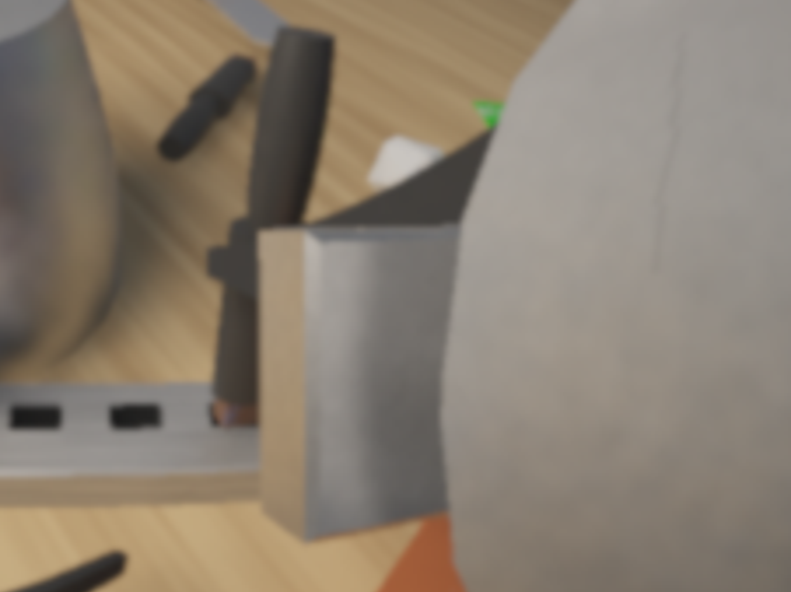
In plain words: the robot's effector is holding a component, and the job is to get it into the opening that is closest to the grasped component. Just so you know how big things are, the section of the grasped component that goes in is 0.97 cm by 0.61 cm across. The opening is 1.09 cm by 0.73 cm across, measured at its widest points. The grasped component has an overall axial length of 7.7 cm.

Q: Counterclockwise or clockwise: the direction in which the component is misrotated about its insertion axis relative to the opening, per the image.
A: counterclockwise
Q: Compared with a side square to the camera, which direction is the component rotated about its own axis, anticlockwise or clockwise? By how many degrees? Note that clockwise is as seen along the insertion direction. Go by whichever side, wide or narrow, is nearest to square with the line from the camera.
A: 31 deg anticlockwise
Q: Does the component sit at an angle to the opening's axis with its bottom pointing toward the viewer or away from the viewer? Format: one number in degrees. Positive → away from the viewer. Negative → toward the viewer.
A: -11
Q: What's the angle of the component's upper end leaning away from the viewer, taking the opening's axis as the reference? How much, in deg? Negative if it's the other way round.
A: 11
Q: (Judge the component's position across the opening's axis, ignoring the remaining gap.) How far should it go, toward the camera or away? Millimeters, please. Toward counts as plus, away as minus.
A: -3 mm
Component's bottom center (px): (239, 417)
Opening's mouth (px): (235, 414)
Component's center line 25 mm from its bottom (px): (258, 309)
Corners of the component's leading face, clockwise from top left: (212, 412), (253, 406), (265, 422), (223, 429)
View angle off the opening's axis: 43 deg
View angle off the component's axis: 54 deg
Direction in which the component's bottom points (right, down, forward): [-0.13, 0.91, 0.40]
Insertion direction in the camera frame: [-0.08, 0.82, 0.57]
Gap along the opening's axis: 3 mm
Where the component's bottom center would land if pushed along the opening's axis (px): (237, 426)
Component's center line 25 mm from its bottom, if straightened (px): (253, 323)
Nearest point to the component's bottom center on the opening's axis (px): (236, 405)
